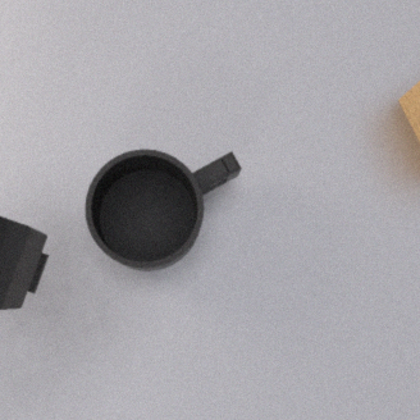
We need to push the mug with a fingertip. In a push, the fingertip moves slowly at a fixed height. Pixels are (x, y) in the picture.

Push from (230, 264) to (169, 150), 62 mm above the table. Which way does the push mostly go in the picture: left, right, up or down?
up

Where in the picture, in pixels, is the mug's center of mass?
(155, 208)

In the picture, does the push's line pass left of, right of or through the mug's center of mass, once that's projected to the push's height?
Right of it

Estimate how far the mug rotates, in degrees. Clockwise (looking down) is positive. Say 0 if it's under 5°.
-47
